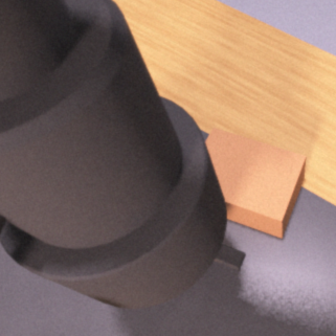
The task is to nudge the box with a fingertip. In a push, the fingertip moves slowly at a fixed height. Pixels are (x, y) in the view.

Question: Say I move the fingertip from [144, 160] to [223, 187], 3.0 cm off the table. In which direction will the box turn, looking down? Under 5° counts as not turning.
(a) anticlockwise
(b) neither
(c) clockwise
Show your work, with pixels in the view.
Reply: In the view, it goes mostly right.
The center of mass is at [247, 181]. Projected to the push's height, it's at [245, 175].
The push's line passes below the center of mass.
Pushing right, below the center of mass, turns it counterclockwise.
Answer: a
